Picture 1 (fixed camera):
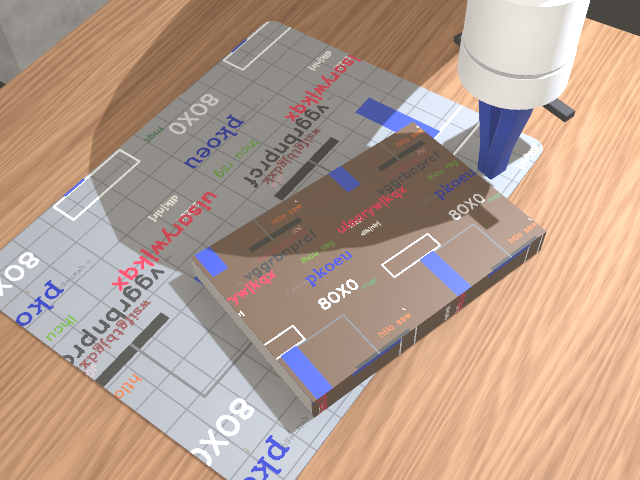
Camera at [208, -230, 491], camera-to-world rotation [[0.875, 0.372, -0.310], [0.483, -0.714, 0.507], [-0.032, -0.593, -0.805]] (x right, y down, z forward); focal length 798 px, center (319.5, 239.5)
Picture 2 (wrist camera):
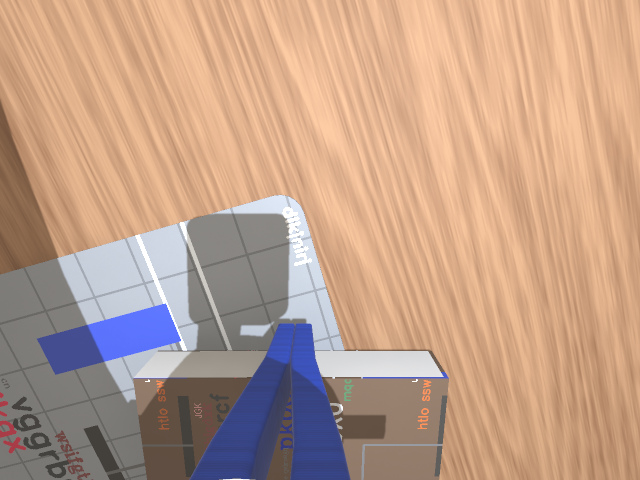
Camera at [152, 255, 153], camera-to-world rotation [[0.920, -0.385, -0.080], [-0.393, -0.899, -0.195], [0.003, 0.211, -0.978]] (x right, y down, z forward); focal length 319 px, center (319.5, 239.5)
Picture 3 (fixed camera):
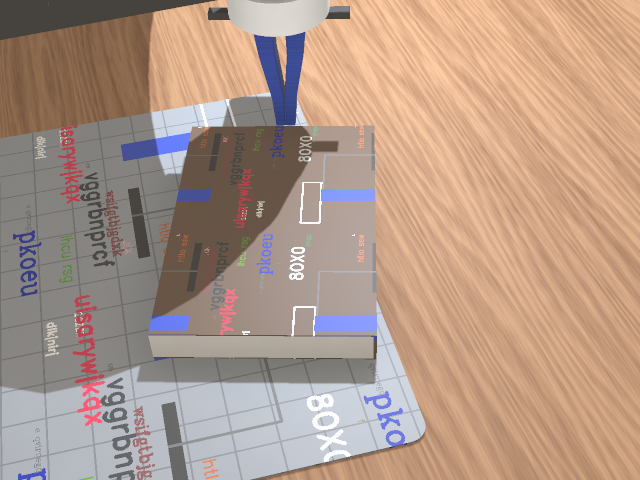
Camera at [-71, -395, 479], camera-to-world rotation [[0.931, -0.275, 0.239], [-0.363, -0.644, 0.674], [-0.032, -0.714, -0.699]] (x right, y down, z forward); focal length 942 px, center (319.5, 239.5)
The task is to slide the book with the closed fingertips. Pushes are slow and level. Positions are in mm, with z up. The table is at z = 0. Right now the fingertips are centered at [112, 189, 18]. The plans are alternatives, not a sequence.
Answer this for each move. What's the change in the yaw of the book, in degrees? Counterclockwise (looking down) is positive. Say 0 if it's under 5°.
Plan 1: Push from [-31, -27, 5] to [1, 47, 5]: -10
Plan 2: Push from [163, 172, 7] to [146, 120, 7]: -10
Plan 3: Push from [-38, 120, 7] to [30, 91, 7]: 0
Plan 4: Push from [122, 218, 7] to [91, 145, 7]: 0
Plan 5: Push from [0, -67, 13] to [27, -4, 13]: 0
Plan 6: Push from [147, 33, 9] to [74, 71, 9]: 0
